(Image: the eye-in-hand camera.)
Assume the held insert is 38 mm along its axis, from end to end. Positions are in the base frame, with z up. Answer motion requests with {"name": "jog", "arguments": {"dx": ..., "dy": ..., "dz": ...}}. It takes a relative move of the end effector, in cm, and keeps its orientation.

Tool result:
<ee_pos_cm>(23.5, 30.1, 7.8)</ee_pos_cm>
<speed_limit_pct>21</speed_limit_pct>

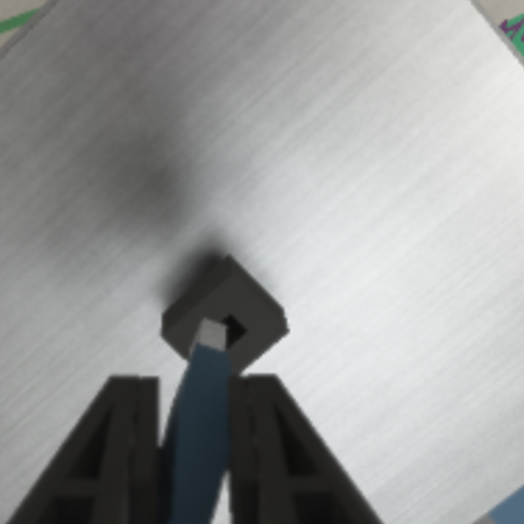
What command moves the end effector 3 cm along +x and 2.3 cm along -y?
{"name": "jog", "arguments": {"dx": 3.0, "dy": -2.3, "dz": 0.0}}
